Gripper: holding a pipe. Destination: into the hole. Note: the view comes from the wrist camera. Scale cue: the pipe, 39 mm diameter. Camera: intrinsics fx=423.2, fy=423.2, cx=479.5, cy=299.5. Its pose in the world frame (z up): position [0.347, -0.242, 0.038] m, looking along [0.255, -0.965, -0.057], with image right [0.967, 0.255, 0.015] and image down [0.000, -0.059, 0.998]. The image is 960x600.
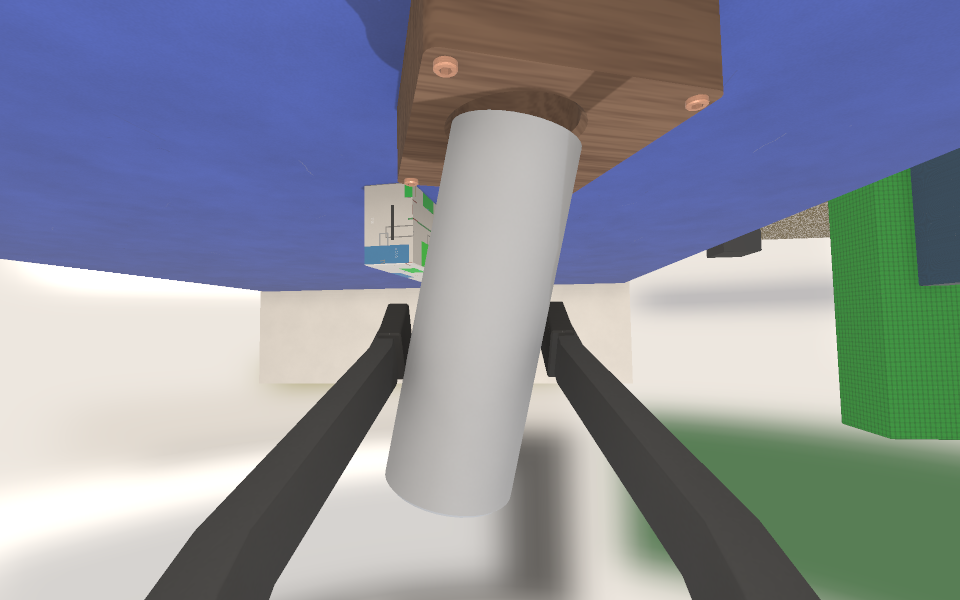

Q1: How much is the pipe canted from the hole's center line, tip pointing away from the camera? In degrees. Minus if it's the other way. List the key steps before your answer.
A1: If it were straight, the pipe would be seen about 66° from end-on
It's seen about 71° from end-on
Its rear end leans 71 - 66 = 5° farther from the camera, so its tip points closer to the camera
So: -5
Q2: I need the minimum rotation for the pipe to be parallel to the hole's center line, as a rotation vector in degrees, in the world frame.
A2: [-9, 10, 0]
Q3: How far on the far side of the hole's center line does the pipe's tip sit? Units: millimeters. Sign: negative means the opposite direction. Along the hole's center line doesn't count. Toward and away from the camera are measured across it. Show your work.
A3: Tip at [515, 139], hole at [515, 129]
Gap along the axis ≈ 4.6 mm
Pushed straight in, it lands at [515, 123]
Its miss has a component of 5.7 px closer to the camera
Scale that way ≈ 1.53 px/mm
Offset = 5.7 / 1.53 = 3.7 mm
So: -3.7
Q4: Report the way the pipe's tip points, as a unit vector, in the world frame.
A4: [0.18, 0.15, -0.97]
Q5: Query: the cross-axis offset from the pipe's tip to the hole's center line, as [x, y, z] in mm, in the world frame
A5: [1.1, -3.6, 0.0]
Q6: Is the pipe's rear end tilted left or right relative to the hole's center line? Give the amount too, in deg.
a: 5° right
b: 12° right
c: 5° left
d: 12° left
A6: d
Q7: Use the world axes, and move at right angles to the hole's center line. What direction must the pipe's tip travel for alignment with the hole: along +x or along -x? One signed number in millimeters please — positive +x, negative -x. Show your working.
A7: Move right ≈ -0.2 mm, along [0.94, 0.34, 0.00]
Move farther from the camera ≈ 3.7 mm, along [0.34, -0.94, 0.00]
x: -0.2 × 0.94 + 3.7 × 0.34 = 1.1 mm
So: +1.1
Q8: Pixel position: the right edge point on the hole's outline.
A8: [580, 126]
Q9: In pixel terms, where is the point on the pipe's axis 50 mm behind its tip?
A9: [483, 303]
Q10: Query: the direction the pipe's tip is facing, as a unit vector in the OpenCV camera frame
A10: [0.19, -0.98, -0.04]
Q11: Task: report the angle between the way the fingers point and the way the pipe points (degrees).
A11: 64°
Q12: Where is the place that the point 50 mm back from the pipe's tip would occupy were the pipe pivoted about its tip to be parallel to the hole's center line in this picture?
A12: [519, 307]
